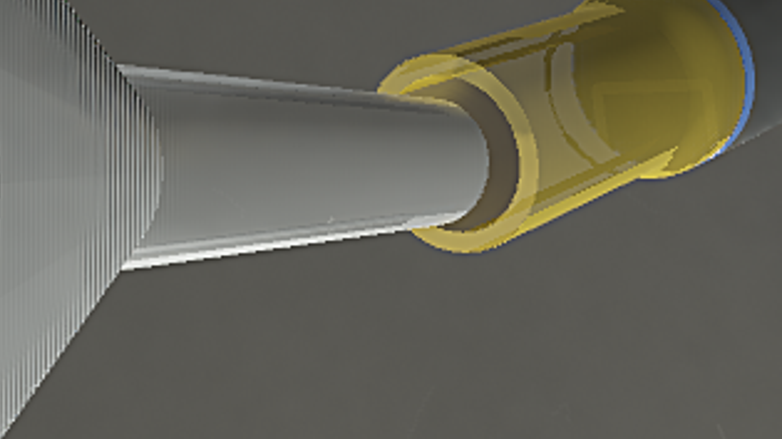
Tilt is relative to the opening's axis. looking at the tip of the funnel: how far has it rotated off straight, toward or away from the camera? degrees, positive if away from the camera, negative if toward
+8°
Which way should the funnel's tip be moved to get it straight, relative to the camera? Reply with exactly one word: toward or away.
toward
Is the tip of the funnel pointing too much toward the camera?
No
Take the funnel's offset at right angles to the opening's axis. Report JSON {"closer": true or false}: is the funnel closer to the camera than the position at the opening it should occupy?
{"closer": true}
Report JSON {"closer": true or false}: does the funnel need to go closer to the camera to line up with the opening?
{"closer": false}
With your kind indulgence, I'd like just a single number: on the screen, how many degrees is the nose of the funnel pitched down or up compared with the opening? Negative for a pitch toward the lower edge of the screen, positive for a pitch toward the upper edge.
-11°
